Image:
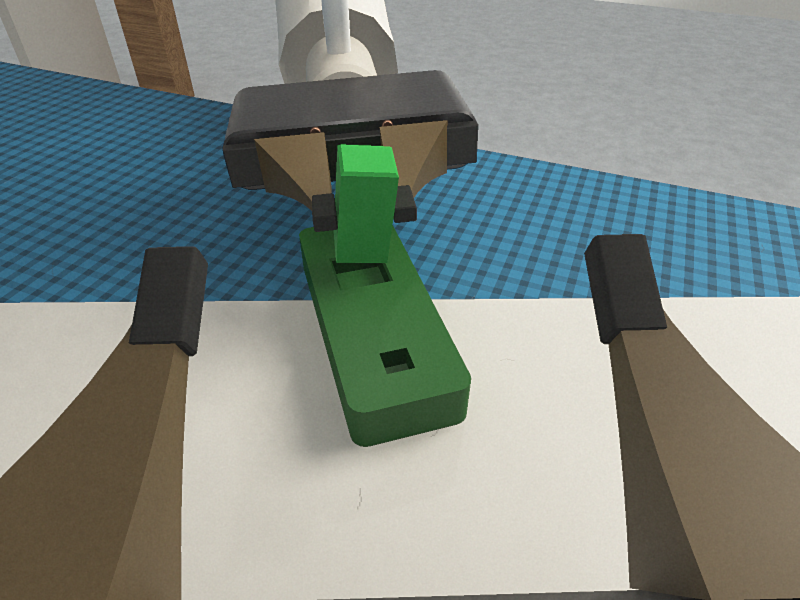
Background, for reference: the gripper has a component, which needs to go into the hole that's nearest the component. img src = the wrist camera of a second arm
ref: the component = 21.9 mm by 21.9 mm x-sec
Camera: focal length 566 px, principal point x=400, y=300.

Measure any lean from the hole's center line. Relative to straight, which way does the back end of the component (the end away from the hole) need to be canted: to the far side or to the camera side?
Far side
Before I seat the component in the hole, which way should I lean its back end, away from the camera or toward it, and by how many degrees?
Away from the camera, by 3.5 degrees.
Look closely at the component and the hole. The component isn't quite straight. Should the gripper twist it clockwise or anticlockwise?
anticlockwise
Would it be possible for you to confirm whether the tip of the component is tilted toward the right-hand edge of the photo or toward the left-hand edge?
It is tilted toward the left-hand edge.
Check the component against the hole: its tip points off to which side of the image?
Left
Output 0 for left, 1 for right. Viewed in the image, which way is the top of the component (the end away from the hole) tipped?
1
